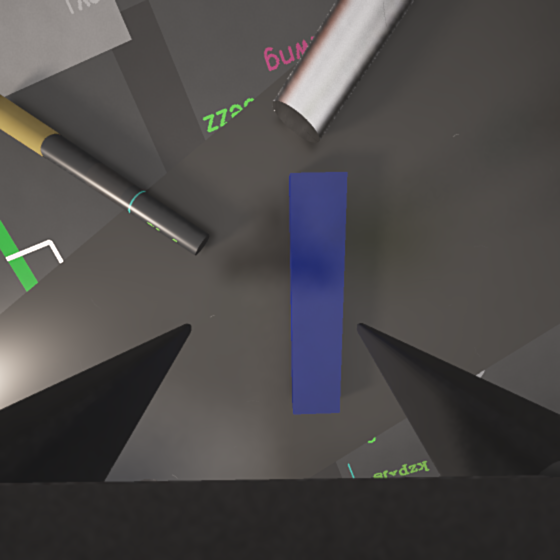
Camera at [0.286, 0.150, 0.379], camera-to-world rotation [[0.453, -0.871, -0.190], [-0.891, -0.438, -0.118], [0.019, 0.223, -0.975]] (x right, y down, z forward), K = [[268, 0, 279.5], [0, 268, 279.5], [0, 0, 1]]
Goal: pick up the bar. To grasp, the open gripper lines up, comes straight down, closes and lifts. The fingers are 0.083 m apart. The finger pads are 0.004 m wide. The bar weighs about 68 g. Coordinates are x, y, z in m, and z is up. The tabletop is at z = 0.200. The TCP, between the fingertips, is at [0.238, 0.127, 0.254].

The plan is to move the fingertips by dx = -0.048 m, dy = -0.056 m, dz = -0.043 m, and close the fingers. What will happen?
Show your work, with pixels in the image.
Open fingertips: [256, 392] and [371, 391]
Their height above the table: 0.010 m
Way in: clear.
The fingers overlap it by 0.004 m from their tips.
Width at the pads: 0.033 m
Once gripped, the pads press on it head-on.
Weight: about 68 g
Center of mass: [315, 302], 0.066 m horizontally from the middle of where it's gripped
The pads can hold that.
Answer: It's held firmly, and lifts cleanly.

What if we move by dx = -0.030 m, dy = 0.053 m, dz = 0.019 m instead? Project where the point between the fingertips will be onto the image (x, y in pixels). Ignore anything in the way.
[133, 351]

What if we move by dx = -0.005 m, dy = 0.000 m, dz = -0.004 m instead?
[270, 332]
